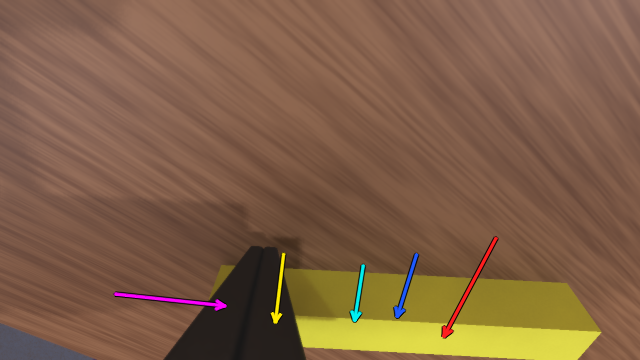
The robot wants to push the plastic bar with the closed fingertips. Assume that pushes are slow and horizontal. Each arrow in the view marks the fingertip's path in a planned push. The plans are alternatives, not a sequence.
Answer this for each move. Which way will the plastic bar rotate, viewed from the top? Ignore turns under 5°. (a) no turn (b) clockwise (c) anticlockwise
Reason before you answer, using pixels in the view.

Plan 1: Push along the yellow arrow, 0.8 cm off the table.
Center of mass: (393, 312)
Path: (283, 254) to (275, 321)
Looking along the push, its line passes 5.1 cm right of the center of mass.
Pushing on the right turns it counterclockwise.
Answer: c

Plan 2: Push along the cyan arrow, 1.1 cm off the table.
Center of mass: (393, 312)
Path: (363, 265) to (354, 320)
Looking along the push, its line passes 1.6 cm right of the center of mass.
Pushing on the right turns it counterclockwise.
Answer: c
